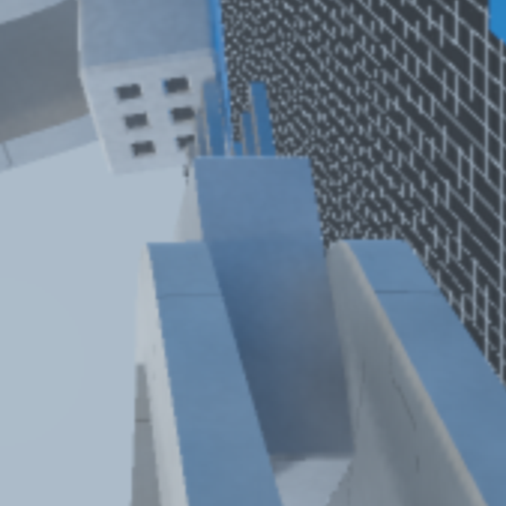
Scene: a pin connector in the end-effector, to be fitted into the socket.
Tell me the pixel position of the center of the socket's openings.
(159, 119)
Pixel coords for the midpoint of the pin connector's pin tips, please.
(223, 117)
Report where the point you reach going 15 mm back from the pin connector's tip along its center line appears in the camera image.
(247, 289)
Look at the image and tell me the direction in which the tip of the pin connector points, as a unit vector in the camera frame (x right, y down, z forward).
[-0.03, -0.88, 0.47]
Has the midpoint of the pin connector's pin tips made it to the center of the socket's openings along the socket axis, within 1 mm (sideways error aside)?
yes
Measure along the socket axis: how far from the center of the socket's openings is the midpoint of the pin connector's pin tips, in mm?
0.2 mm
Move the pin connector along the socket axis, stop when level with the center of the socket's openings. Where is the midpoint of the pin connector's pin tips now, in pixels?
(223, 114)
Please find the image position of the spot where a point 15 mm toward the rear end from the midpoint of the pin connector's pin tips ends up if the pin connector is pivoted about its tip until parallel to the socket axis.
(239, 290)
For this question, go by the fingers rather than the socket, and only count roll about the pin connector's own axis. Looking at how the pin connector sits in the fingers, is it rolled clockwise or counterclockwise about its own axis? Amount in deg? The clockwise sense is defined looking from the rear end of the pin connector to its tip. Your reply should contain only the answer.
4° clockwise
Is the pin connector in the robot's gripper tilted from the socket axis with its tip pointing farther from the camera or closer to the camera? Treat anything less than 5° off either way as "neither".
neither
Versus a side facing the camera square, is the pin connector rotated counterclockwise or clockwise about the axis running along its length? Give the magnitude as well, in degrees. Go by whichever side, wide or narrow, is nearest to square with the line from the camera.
15° clockwise
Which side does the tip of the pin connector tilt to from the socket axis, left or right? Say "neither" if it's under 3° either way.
neither
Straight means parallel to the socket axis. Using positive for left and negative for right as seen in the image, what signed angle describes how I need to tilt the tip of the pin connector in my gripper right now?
-2°
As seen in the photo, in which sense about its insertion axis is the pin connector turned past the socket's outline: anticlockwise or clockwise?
clockwise
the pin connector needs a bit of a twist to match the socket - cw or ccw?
ccw
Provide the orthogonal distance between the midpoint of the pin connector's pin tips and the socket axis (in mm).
4.7
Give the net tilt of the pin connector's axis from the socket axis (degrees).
2
